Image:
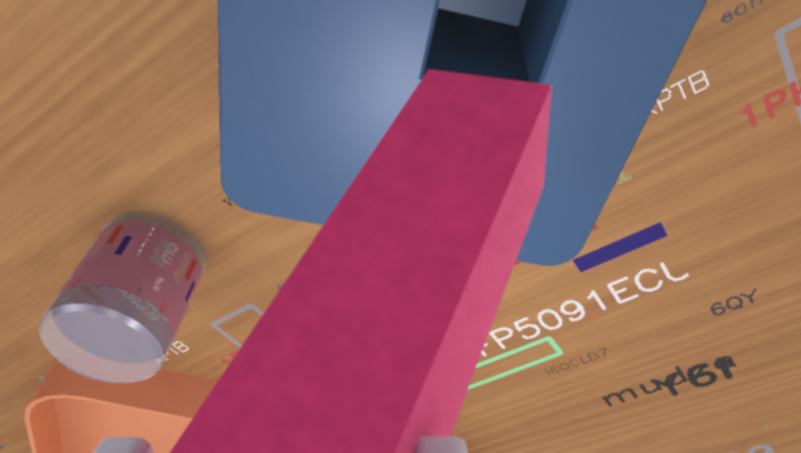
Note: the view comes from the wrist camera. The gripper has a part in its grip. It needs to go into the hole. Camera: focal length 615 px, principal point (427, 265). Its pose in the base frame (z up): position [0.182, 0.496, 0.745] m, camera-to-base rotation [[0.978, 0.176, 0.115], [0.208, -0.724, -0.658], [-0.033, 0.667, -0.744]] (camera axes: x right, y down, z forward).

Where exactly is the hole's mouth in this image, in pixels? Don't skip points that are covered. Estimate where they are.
(494, 33)
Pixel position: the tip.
(490, 127)
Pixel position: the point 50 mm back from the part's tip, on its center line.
(406, 292)
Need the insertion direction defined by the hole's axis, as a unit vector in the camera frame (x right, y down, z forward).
[0.03, -0.67, 0.74]
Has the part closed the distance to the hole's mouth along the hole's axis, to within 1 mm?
No
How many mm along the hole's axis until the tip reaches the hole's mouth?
28.7 mm
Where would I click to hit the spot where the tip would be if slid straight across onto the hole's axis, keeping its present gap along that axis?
(501, 85)
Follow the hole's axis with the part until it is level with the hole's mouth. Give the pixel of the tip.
(485, 71)
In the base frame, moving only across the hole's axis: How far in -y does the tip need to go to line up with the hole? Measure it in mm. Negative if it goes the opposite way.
-9.9
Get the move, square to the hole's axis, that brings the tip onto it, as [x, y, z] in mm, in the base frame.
[-0.4, 9.9, 0.0]
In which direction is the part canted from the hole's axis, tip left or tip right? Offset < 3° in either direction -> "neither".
Right
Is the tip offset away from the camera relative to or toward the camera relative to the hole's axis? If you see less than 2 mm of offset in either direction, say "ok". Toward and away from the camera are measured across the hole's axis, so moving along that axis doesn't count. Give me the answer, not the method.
Away
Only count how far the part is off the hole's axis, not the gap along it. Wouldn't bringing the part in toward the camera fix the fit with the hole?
Yes
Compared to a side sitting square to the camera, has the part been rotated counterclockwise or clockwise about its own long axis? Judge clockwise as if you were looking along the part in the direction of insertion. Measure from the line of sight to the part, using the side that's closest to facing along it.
Counterclockwise
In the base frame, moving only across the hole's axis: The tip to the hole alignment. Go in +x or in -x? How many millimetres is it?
-x, 0.4 mm
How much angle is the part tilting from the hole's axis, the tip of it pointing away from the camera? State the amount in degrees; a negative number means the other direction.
-4
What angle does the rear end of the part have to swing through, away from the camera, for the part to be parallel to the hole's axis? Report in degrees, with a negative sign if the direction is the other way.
-4
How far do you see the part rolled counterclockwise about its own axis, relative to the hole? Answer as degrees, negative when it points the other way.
15
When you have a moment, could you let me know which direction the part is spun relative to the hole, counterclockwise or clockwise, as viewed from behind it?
Counterclockwise
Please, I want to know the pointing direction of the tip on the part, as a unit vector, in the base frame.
[0.29, 0.19, -0.94]
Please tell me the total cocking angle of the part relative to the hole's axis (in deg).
20°
